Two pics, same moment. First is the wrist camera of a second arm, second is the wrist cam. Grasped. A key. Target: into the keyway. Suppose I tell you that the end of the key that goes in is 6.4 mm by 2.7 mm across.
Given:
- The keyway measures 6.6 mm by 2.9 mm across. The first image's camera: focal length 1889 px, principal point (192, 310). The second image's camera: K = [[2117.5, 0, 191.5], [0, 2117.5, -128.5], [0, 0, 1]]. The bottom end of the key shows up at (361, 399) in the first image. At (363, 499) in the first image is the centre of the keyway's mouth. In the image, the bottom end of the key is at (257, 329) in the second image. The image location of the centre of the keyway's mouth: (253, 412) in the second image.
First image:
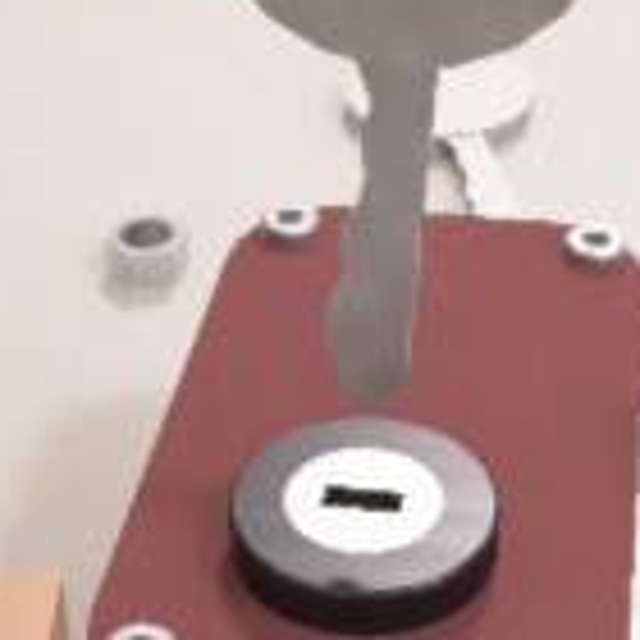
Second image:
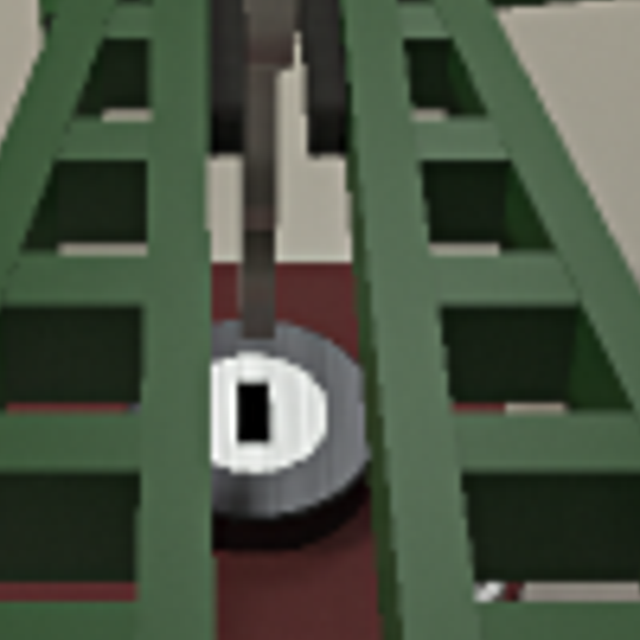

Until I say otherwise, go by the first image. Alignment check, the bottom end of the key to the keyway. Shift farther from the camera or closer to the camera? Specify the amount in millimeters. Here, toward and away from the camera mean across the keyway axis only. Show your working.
The first image: tip at (361, 399), keyway at (363, 499)
The second image: tip at (257, 329), keyway at (253, 412)
Let g be the gap along the axis, d the offset away from the first image's camera, and s the offset to the right in the first image
s ≈ 0.0 mm
In the first image it looks 7.6 mm out along the axis: 0.76 g + 0.65 d = 7.6
In the second image it looks 0.1 mm across the axis (right is positive): -0.98 d - 0.21 s = 0.1
Solving: g = 10.1 mm, d = -0.1 mm
Answer: 0.1 mm farther
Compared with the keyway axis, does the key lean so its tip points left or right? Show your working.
Tip at (361, 399)
30 mm back along its center line: (392, 49)
If it were straight, that would be at (358, 47)
The difference has a component of 33.8 px right
At about 14.93 px/mm, that's 33.8 / 14.93 = 2.3 mm
Its upper end leans asin(2.3 / 30) = 4° that way, so its tip points left
Answer: left
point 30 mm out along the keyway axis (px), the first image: (360, 175)
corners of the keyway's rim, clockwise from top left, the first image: (325, 483), (407, 491), (402, 515), (319, 506)
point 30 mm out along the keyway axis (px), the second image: (260, 147)
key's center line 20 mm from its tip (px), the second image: (260, 133)
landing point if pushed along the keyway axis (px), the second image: (254, 412)
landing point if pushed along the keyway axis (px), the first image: (362, 500)
